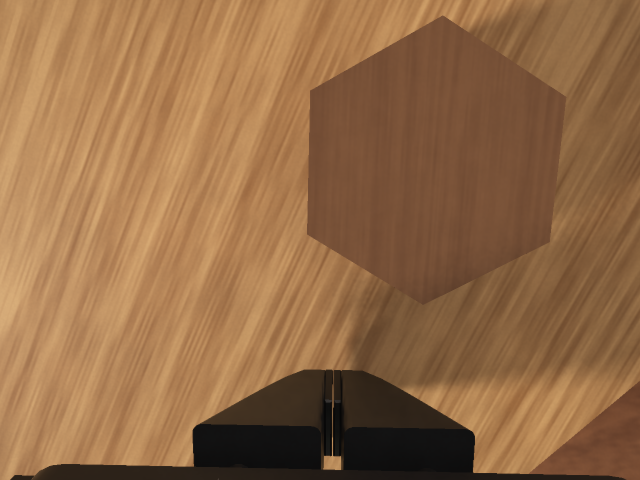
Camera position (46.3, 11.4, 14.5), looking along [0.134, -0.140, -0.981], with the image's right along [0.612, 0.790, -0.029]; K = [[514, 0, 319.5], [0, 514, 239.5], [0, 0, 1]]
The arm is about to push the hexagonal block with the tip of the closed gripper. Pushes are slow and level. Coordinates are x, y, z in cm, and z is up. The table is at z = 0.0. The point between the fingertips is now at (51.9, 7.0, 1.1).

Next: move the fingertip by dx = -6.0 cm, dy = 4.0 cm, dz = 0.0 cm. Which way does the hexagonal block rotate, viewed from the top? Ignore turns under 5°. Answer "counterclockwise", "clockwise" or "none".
clockwise

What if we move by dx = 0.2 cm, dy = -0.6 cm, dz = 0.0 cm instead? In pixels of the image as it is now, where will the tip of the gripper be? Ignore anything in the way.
(320, 411)

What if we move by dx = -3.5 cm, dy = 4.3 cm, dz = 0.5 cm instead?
(383, 206)
